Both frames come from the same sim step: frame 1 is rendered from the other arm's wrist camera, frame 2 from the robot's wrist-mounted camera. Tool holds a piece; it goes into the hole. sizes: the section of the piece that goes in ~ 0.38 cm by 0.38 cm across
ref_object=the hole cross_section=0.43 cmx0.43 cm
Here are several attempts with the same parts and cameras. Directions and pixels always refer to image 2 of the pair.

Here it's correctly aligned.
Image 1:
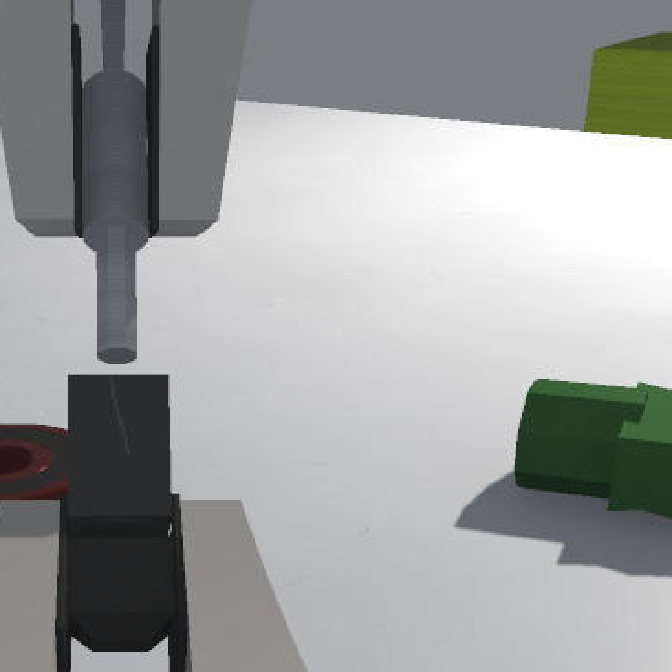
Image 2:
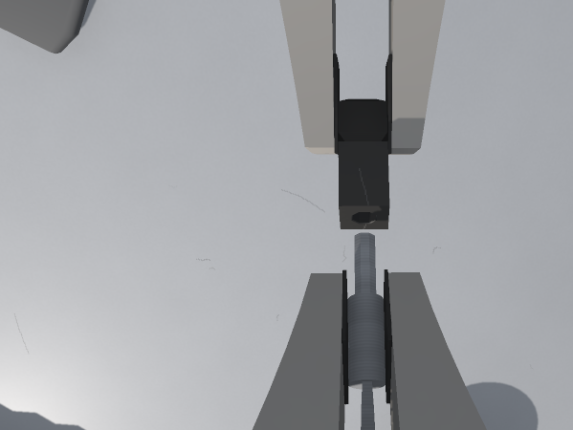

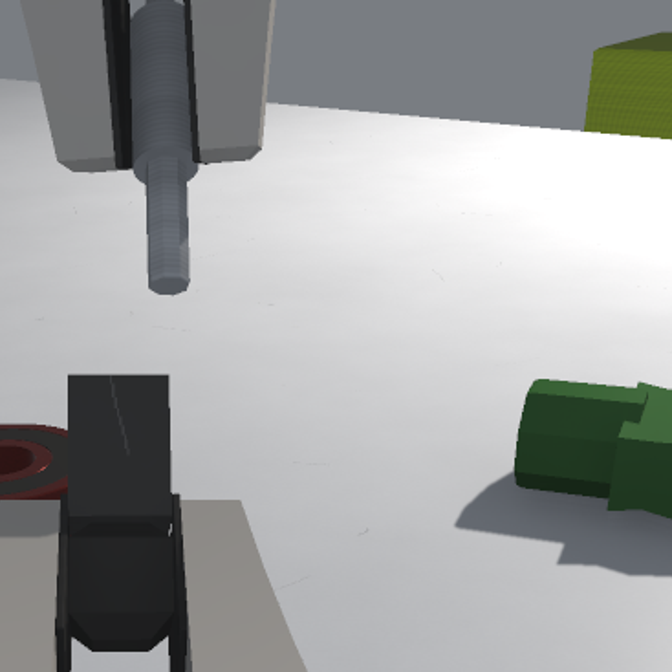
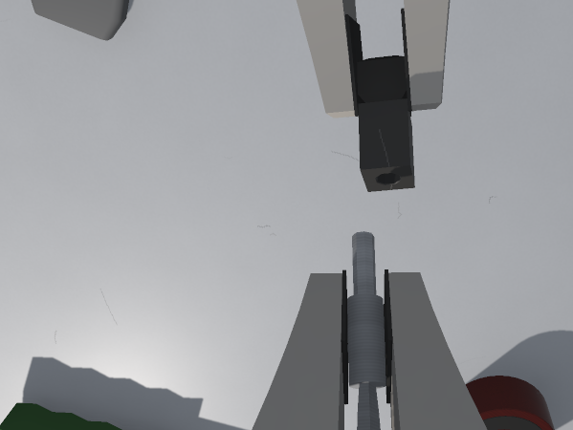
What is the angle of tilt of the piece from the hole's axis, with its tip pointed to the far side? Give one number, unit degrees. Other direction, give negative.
1
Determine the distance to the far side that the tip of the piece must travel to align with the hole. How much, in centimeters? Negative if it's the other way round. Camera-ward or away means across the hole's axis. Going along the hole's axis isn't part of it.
-0.04
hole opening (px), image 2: (388, 179)
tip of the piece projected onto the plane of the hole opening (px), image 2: (361, 180)
